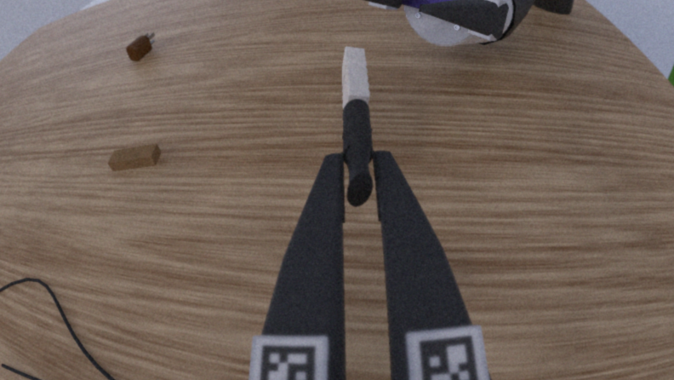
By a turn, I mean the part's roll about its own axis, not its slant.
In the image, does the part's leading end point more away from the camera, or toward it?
away

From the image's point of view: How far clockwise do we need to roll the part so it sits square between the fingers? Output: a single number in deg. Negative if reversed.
-11.9

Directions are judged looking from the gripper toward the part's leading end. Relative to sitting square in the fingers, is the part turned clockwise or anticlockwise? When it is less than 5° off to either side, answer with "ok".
clockwise

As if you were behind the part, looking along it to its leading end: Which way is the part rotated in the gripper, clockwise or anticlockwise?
clockwise

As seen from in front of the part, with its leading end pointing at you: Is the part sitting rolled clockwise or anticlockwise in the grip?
anticlockwise
